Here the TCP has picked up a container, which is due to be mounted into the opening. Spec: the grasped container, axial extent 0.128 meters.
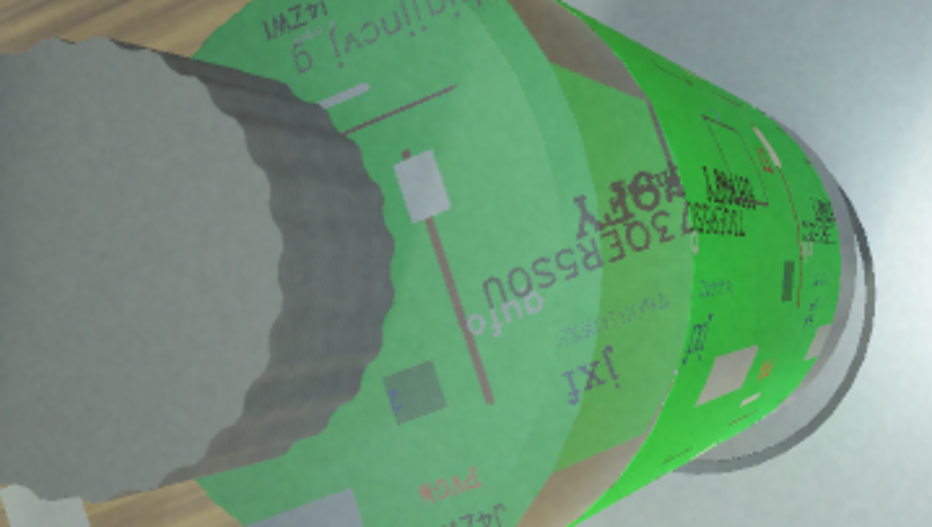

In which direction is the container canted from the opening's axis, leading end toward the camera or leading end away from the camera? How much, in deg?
toward, 1°
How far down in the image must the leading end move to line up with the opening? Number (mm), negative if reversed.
+5.3
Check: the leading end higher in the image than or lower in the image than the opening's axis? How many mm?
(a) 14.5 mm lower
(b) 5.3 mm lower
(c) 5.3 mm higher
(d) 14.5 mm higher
c
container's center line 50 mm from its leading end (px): [577, 265]
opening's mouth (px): [697, 294]
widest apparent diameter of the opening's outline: 338 px
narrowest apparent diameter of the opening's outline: 325 px
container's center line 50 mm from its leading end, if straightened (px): [583, 264]
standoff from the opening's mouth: 1.7 mm
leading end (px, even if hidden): [693, 265]
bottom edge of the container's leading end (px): [699, 421]
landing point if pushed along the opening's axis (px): [696, 265]
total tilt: 1°
